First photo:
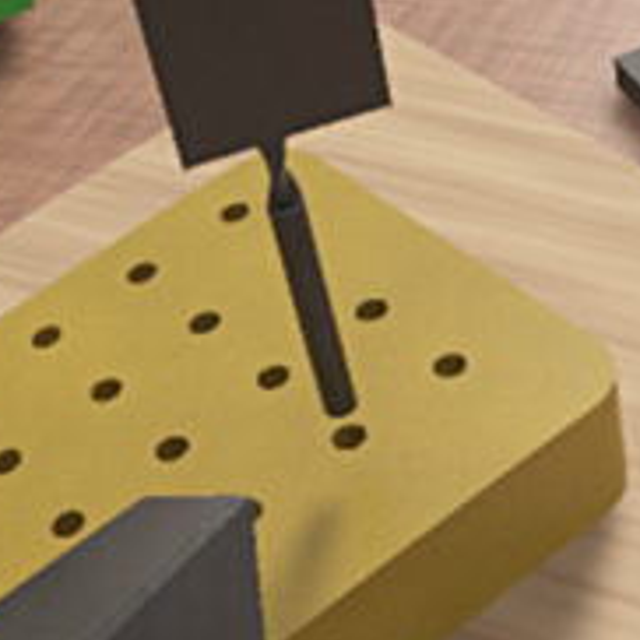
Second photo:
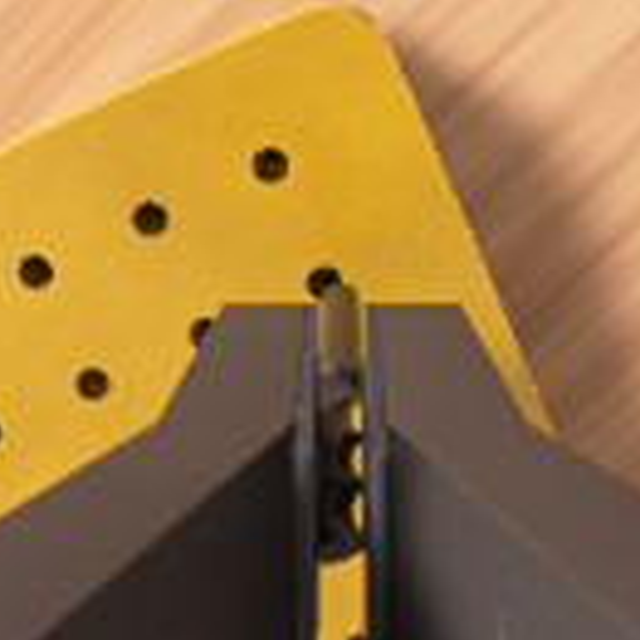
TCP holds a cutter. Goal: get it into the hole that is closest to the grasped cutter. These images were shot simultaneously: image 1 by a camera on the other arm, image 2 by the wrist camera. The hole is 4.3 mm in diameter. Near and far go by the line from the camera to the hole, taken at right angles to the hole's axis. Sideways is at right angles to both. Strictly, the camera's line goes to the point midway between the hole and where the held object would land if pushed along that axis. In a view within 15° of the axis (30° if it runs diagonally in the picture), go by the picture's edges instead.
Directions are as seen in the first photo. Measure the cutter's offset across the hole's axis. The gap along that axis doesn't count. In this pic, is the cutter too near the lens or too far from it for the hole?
Too near

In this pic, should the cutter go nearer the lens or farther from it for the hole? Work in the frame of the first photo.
Farther
